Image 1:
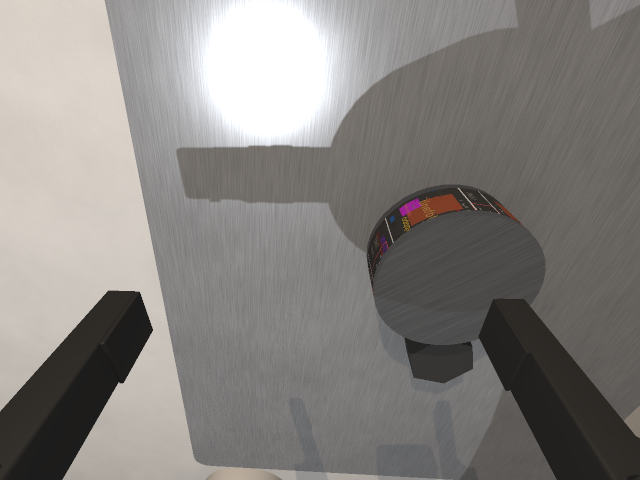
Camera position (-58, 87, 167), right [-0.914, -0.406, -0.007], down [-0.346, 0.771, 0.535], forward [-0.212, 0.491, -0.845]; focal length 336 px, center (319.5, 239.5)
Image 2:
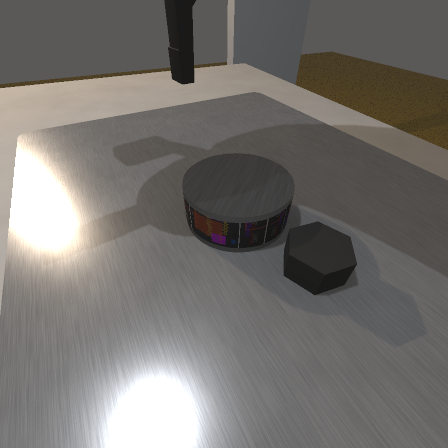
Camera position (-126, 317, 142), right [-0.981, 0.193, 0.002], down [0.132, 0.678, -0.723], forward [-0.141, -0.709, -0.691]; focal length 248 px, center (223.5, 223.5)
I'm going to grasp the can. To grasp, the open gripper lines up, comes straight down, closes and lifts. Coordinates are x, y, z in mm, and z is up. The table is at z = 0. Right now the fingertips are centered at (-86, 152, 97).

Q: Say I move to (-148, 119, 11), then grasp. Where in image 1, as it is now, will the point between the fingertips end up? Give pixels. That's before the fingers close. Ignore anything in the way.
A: (461, 183)

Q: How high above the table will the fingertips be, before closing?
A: 11 mm

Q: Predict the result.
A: A finger catches its edge, and pushes it aside.
